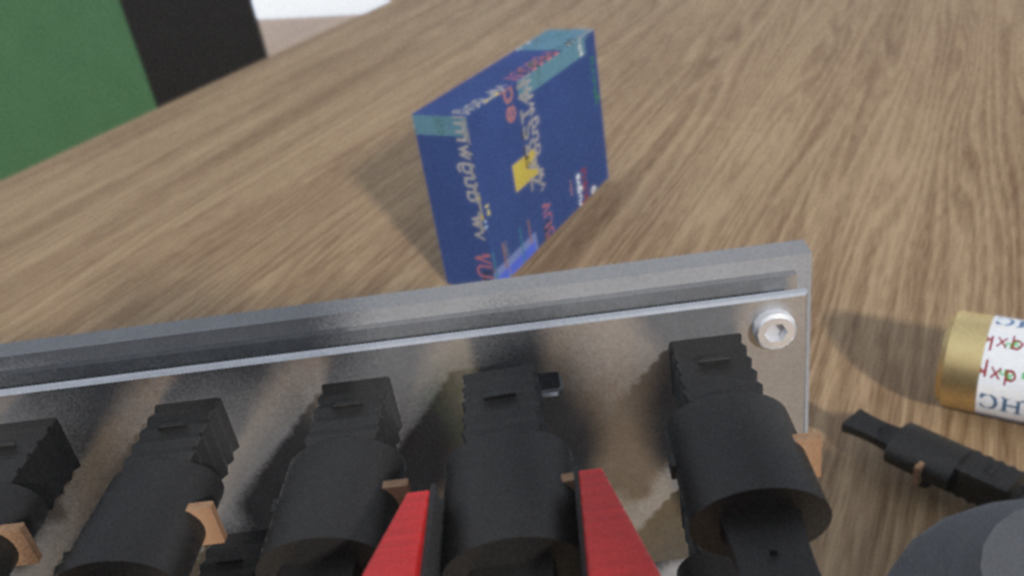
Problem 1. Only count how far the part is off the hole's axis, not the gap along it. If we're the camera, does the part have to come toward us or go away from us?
away from us
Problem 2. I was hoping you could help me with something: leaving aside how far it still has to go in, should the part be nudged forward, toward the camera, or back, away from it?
back
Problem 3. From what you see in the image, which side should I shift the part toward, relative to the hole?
The right
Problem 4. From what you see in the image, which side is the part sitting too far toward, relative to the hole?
The left
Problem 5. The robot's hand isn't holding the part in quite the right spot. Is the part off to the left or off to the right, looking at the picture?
It's off to the left.
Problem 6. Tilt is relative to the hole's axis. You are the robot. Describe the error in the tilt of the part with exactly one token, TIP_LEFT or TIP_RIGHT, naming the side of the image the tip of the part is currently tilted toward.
TIP_LEFT
